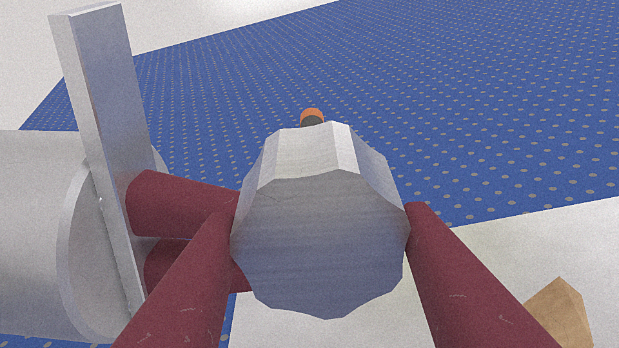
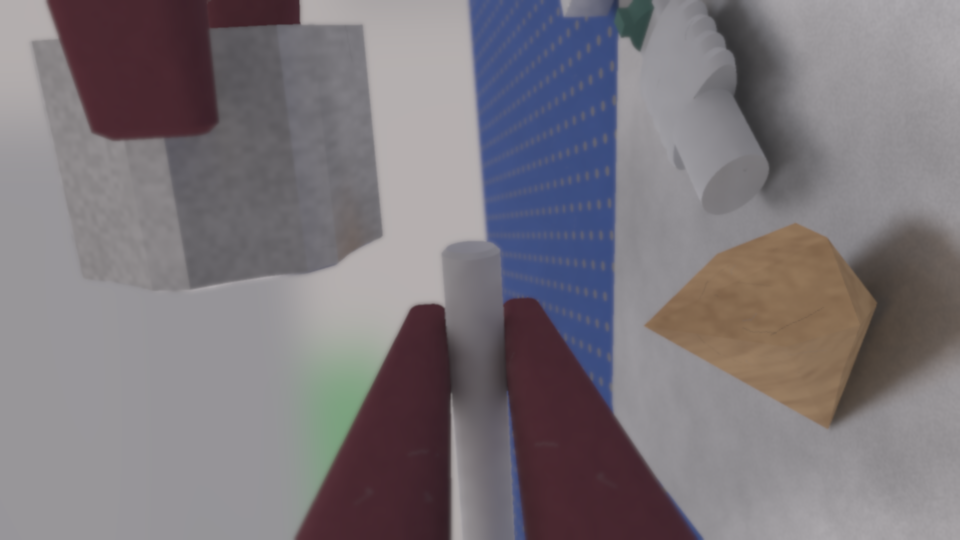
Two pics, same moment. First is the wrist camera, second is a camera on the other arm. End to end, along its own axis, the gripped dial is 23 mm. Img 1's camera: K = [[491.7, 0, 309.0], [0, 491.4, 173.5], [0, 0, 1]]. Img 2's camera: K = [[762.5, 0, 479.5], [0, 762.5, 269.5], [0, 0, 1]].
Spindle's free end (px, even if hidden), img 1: (319, 279)
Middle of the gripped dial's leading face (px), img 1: (317, 188)
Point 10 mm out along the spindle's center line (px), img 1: (321, 307)
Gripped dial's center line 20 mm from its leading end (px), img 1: (320, 240)
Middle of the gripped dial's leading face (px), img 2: (239, 247)
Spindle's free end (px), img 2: (470, 246)
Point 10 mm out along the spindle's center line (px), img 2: (464, 158)
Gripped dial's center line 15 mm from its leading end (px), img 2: (218, 112)
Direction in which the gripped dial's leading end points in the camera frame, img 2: [0.06, 0.96, 0.29]
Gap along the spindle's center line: 1.4 mm
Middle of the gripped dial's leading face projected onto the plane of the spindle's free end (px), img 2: (241, 259)
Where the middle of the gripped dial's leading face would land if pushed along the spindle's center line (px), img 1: (317, 185)

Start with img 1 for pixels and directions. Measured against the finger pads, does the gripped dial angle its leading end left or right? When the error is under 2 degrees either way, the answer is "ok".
ok

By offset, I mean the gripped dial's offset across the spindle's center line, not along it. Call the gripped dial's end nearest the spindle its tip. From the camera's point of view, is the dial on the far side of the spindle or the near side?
The near side

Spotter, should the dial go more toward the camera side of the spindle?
No
